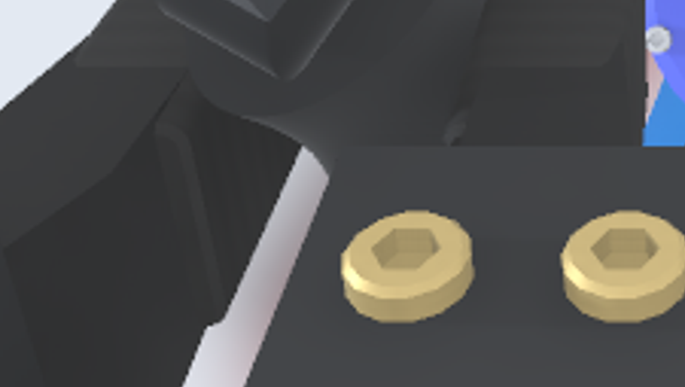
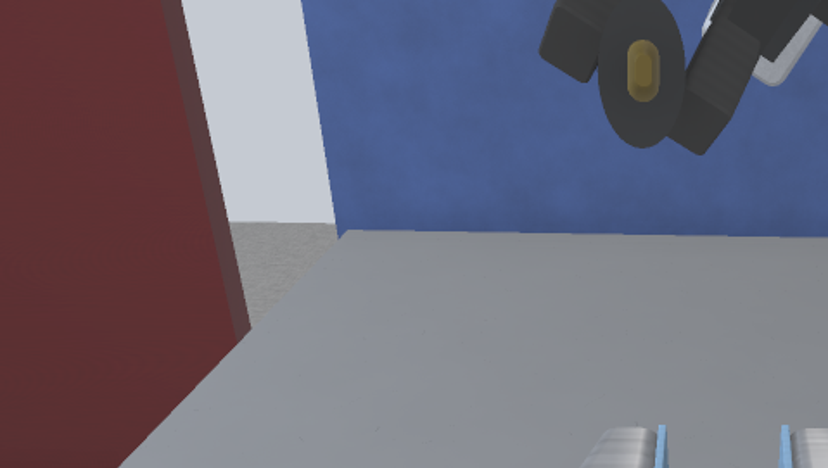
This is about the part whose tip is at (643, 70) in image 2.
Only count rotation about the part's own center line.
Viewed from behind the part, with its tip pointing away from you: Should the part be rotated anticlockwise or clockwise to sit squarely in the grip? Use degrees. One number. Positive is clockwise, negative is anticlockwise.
-29
